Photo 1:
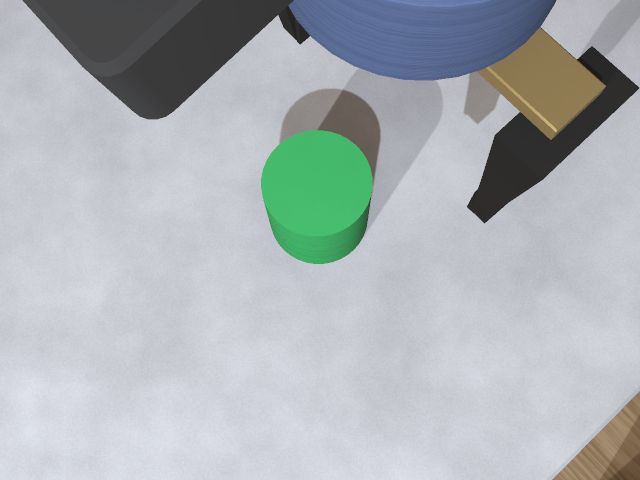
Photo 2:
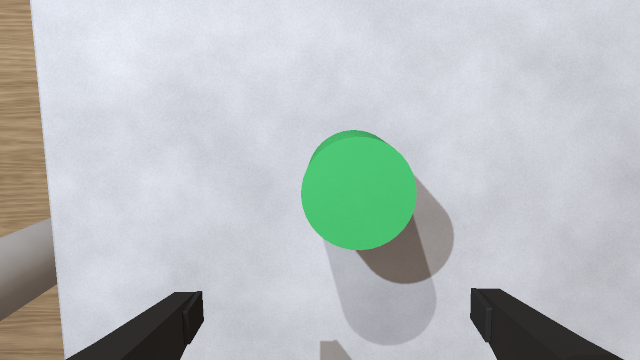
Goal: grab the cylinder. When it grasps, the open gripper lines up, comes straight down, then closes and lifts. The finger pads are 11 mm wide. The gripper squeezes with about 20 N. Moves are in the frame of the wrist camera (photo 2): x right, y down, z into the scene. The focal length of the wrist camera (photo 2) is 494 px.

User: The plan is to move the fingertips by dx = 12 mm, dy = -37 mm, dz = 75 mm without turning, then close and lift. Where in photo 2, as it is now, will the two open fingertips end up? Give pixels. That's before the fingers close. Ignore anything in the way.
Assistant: (265, 191) and (448, 188)

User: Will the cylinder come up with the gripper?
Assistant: Yes.

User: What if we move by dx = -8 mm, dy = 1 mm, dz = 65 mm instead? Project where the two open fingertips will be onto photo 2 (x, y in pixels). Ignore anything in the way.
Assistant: (219, 272) and (409, 270)

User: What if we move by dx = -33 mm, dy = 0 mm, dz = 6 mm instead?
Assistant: (112, 301) and (368, 298)
